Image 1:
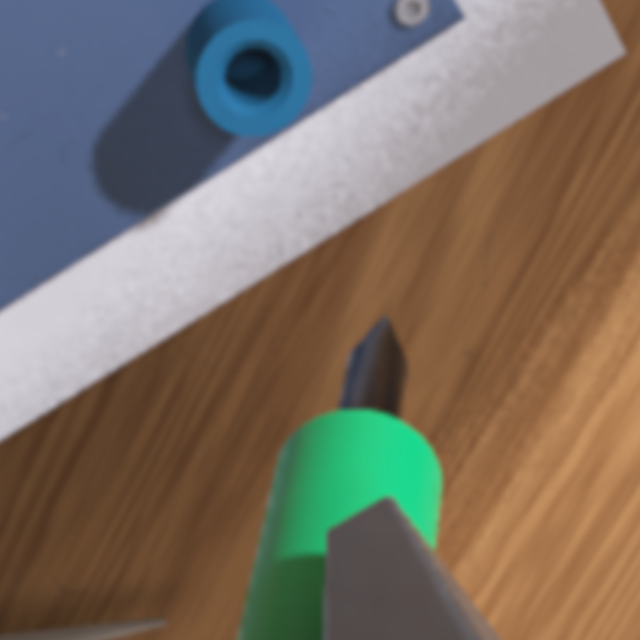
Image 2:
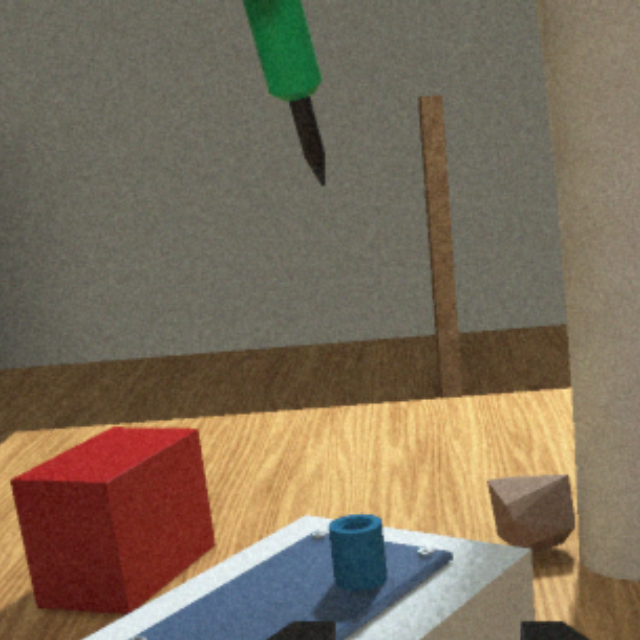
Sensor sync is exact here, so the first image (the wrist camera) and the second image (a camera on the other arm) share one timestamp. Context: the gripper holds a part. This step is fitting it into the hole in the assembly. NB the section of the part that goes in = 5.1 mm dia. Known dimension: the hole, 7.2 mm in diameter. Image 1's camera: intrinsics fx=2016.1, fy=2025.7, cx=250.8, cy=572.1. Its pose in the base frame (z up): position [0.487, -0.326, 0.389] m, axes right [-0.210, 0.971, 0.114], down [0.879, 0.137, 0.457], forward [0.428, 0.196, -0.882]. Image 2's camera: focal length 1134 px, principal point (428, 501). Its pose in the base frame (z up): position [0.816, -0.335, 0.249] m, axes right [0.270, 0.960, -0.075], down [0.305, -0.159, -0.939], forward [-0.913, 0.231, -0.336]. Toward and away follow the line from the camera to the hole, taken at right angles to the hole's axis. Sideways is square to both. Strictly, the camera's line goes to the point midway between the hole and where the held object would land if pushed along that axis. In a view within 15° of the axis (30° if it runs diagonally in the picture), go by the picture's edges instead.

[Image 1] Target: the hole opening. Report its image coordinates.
(254, 78)

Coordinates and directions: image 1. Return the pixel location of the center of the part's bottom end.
(385, 319)

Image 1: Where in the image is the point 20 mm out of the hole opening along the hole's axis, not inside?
(274, 121)

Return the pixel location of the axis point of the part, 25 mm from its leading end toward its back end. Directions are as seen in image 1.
(356, 489)

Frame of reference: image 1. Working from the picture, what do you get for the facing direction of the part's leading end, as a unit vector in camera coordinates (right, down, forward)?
[0.14, -0.60, 0.79]

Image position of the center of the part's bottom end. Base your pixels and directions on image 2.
(323, 185)

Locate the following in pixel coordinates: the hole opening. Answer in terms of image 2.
(355, 523)

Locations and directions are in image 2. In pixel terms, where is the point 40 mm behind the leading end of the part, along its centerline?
(275, 12)

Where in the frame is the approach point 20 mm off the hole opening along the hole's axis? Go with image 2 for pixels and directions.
(347, 451)

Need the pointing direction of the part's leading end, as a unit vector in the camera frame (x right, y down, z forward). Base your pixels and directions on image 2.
[0.21, 0.80, 0.57]

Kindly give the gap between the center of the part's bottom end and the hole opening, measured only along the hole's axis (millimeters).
86.5 mm

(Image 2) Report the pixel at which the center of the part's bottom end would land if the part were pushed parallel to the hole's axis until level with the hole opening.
(357, 521)

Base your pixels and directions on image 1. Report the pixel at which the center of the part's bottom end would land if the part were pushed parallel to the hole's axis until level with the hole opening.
(263, 72)

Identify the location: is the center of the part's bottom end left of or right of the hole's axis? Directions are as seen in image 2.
Right

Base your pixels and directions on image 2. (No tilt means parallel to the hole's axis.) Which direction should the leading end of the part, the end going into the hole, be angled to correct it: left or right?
left

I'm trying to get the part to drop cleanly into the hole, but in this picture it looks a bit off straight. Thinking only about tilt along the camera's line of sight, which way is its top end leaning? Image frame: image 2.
Toward the camera

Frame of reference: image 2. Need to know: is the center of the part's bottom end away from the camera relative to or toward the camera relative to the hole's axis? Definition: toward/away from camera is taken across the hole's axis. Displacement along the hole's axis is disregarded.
Away

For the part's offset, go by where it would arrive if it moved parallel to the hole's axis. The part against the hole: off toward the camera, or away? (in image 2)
away
